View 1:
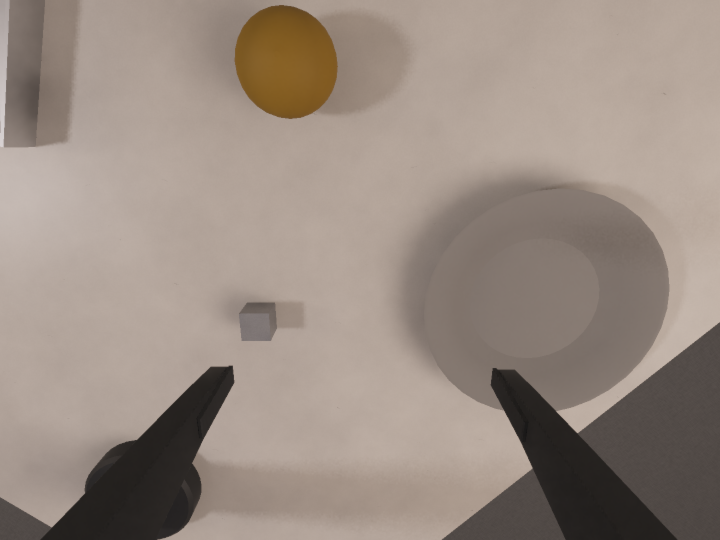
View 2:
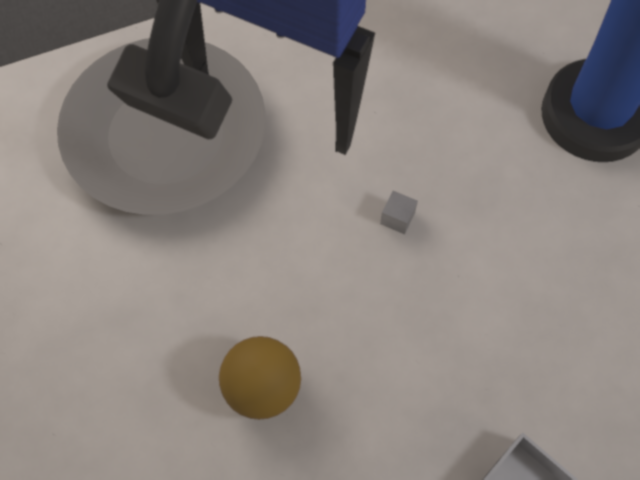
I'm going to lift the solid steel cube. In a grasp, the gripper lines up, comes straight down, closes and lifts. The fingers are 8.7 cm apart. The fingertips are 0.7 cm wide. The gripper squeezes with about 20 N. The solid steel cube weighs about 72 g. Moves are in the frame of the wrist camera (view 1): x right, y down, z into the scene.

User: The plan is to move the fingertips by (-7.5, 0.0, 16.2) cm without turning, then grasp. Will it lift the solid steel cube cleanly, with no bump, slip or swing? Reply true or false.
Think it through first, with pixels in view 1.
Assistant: Open fingertips: (201, 316) and (318, 317)
Their height above the table: 0.6 cm
Way in: clear.
The fingers overlap it by 1.5 cm from their tips.
Width at the pads: 2.0 cm
Once gripped, the pads press on it head-on.
Weight: about 72 g
Center of mass: (258, 321), 0.1 cm horizontally from the middle of where it's gripped
The pads can hold that.
Answer: true
